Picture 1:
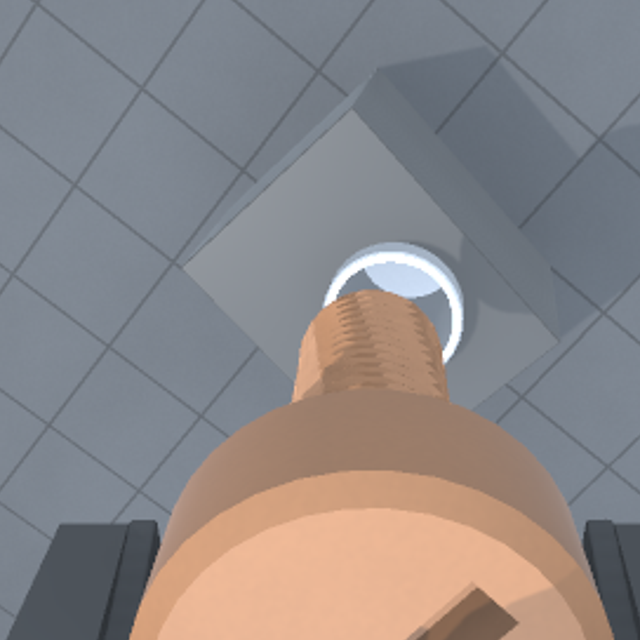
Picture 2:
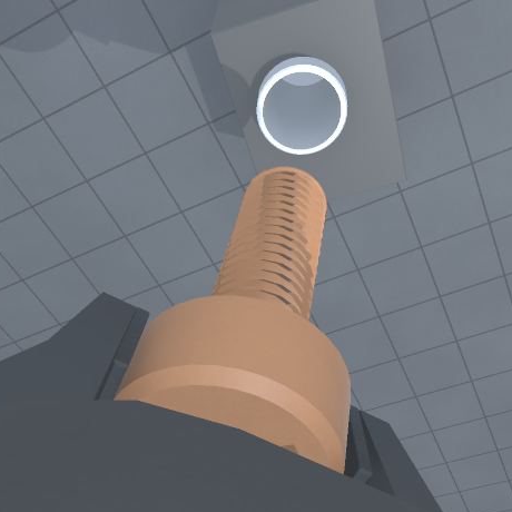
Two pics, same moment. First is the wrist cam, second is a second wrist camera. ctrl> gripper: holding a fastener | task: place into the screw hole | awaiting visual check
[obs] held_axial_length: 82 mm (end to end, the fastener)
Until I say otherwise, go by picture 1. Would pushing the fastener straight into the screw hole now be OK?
No. Swing the fastener's rear end 5.0° to the left and 3.0° further from the camera, pivoting on its tip. Move the fastener 1.7 mm to the right and 7.1 mm further from the camera. Then push it straight in.
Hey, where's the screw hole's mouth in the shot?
(392, 320)
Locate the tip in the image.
(371, 354)
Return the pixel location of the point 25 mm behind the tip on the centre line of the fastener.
(371, 423)
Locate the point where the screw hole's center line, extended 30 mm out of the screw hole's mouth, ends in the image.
(375, 388)
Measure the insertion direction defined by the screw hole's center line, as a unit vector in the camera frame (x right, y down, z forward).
[0.10, -0.42, 0.90]
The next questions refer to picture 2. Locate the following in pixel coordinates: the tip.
(286, 203)
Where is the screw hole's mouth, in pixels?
(301, 112)
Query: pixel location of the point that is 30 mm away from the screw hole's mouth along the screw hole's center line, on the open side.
(300, 166)
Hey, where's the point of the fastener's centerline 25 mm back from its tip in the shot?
(271, 262)
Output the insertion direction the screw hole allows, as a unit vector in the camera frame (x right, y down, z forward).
[0.06, -0.71, 0.71]
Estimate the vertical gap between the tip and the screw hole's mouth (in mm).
35.6
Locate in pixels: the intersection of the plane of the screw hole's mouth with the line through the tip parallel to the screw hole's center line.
(289, 136)
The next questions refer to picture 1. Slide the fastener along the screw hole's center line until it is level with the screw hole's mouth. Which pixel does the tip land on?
(392, 279)
